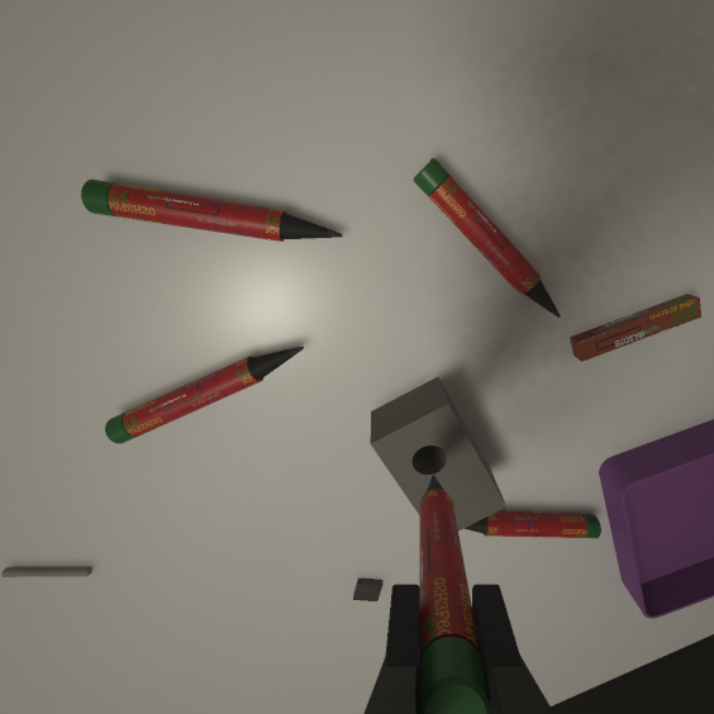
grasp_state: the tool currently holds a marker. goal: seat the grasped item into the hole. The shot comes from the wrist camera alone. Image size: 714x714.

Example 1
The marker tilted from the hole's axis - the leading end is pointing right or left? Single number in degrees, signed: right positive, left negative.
3
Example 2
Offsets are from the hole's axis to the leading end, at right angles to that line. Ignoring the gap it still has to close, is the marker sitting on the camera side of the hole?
No
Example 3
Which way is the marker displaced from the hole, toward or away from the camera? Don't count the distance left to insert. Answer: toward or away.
away
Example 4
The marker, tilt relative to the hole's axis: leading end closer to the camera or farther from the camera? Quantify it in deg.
18° farther
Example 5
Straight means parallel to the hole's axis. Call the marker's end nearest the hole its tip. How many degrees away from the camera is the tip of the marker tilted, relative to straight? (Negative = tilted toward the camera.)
18°
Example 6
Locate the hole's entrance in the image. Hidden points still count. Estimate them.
(429, 460)
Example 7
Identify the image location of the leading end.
(433, 476)
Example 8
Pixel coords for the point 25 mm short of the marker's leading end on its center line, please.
(435, 499)
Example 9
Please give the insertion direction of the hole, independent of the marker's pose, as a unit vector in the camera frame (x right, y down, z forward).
[-0.12, -0.29, 0.95]
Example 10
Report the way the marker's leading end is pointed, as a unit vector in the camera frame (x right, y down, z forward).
[0.00, 0.00, 1.00]
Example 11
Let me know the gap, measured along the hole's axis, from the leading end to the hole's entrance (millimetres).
10.3
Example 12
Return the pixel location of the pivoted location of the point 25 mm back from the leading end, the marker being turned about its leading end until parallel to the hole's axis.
(441, 512)
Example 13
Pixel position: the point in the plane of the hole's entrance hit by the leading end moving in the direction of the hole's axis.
(431, 464)
